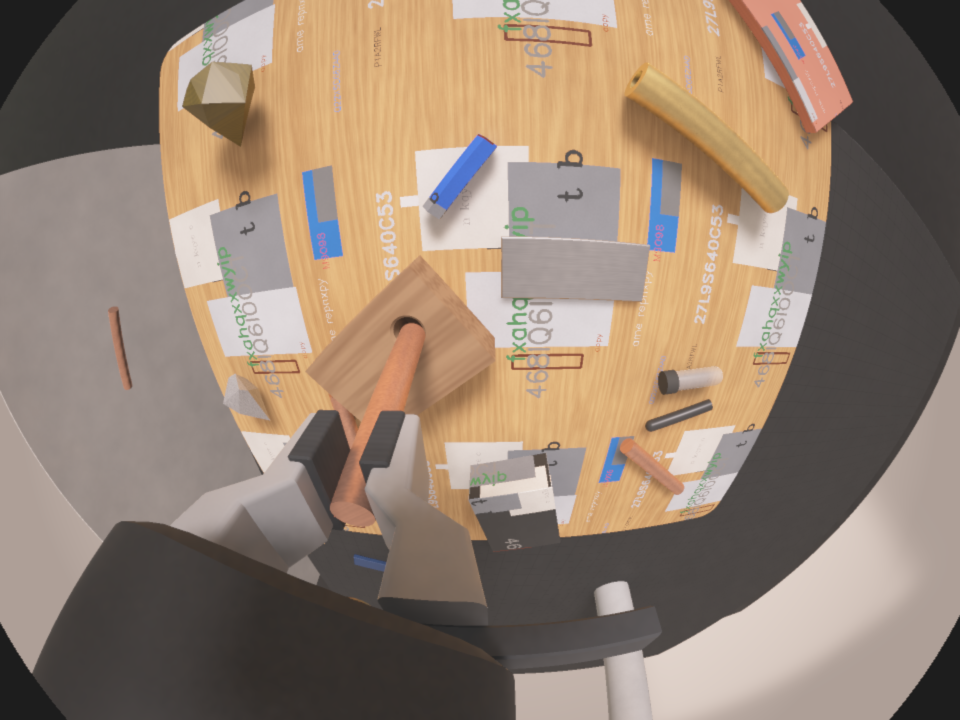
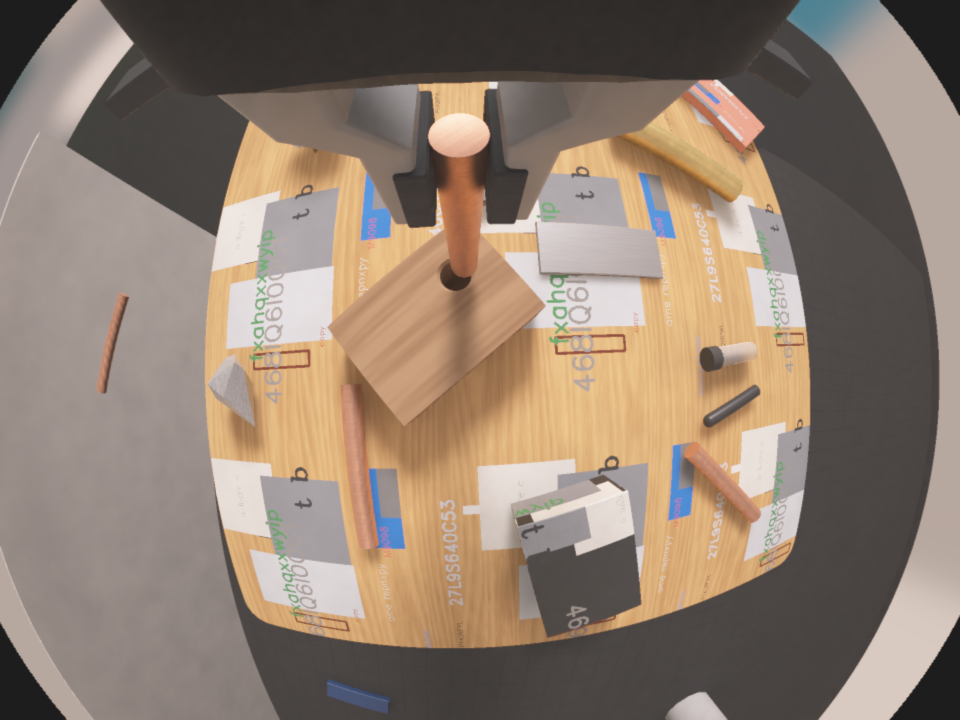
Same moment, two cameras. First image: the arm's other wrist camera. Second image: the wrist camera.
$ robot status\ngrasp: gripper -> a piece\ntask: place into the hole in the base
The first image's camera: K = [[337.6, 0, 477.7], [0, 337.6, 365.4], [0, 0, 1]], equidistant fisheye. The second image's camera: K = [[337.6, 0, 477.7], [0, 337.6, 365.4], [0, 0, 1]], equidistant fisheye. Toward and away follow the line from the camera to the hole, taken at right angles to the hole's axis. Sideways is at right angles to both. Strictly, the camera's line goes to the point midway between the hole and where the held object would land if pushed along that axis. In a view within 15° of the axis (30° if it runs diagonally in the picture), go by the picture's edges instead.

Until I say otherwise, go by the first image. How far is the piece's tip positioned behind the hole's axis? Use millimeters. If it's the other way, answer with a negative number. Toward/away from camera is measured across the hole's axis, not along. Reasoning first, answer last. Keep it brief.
The first image: leading end at (412,335), hole at (407,332)
The second image: leading end at (464,264), hole at (455,274)
Let g be the gap along the axis, d the offset away from the first image's camera, and s the offset to the right in the first image
s ≈ 2.5 mm
In the first image it looks 0.0 mm out along the axis: 0.47 g + 0.88 d - 0.02 s = 0.0
In the second image it looks 3.8 mm out along the axis: 0.32 g - 0.75 d - 0.58 s = 3.8
Solving: g = 7.3 mm, d = -3.9 mm
=> -3.9
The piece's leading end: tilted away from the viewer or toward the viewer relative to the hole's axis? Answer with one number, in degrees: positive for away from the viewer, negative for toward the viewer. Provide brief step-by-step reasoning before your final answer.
If it were straight, the piece would be seen about 28° from end-on
It's seen about 31° from end-on
Its back end leans 31 - 28 = 3° away from the viewer, so its leading end points toward the viewer
=> -3
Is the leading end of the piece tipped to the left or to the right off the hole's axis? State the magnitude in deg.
left, 2°
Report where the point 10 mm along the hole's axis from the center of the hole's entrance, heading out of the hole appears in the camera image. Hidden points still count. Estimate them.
(402,342)
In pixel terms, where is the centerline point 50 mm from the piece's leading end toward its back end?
(385,410)
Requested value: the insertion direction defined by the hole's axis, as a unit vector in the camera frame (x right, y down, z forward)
[0.03, -0.51, 0.86]
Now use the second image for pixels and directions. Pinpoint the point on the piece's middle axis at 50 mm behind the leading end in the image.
(462,216)
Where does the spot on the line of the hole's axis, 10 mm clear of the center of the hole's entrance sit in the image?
(454,267)
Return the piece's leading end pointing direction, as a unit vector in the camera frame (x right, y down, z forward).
[-0.03, 0.00, 1.00]
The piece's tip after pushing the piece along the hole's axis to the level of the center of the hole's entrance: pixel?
(464,270)
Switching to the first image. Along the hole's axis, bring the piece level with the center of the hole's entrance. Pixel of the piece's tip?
(415,328)
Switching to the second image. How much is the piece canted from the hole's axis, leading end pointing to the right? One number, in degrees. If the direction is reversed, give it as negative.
0
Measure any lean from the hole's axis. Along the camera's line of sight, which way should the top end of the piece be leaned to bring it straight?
Away from the camera
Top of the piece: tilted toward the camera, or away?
Toward
